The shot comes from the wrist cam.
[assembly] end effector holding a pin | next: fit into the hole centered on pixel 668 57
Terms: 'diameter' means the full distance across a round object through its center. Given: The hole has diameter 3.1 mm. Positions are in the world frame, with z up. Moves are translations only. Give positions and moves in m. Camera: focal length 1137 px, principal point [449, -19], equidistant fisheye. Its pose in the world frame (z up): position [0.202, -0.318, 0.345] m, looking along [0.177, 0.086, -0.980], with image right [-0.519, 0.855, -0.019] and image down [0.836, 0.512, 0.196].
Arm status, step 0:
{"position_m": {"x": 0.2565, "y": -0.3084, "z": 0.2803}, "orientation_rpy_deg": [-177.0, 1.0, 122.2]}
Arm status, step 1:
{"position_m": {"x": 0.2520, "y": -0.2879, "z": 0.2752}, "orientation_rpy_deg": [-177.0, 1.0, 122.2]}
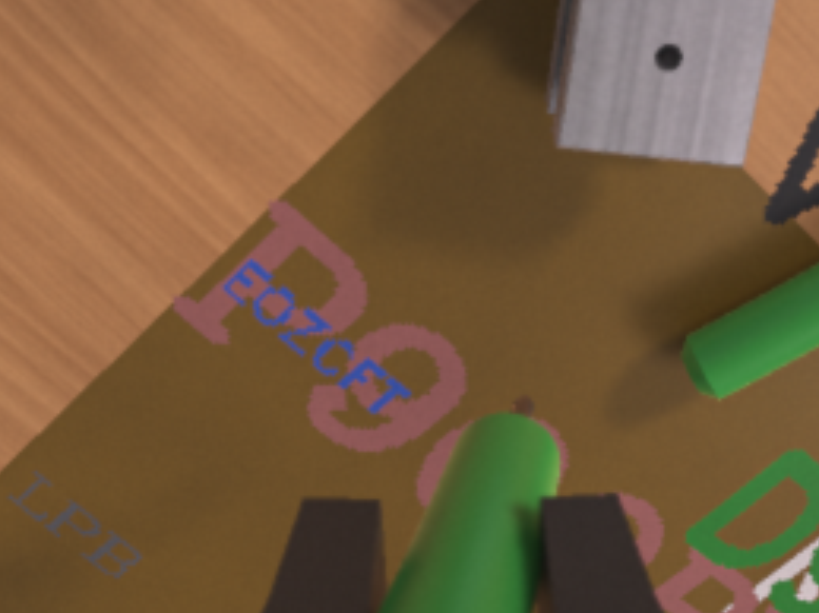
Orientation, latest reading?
[-177.0, 1.0, 122.2]
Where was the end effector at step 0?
{"x": 0.2565, "y": -0.3084, "z": 0.2803}
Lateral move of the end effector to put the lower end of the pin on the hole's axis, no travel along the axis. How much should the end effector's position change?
{"x": -0.0379, "y": -0.0051, "z": 0.0000}
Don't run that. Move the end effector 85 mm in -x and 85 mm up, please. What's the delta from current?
{"x": -0.0850, "y": 0.0000, "z": 0.0850}
